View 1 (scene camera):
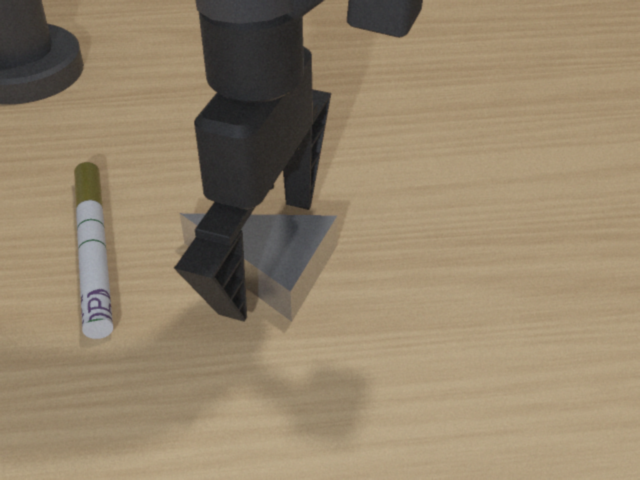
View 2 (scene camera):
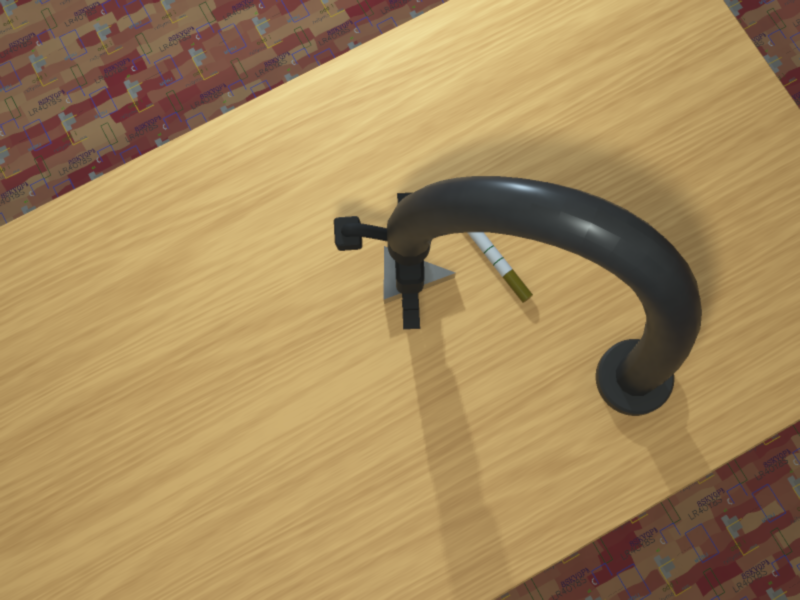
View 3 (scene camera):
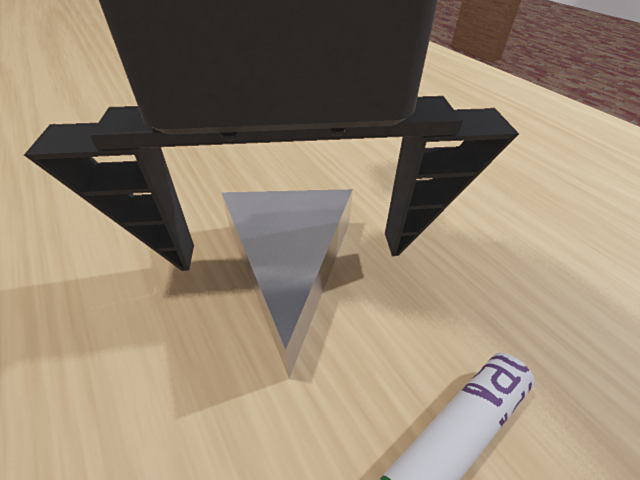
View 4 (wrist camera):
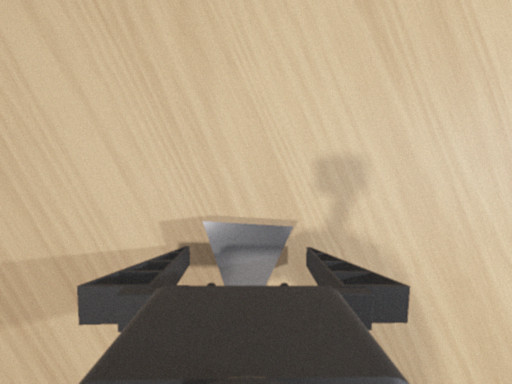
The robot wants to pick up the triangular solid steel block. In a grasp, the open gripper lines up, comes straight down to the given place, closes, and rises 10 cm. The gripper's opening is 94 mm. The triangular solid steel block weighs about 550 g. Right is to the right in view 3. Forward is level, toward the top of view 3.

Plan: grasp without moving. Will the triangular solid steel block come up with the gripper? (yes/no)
yes
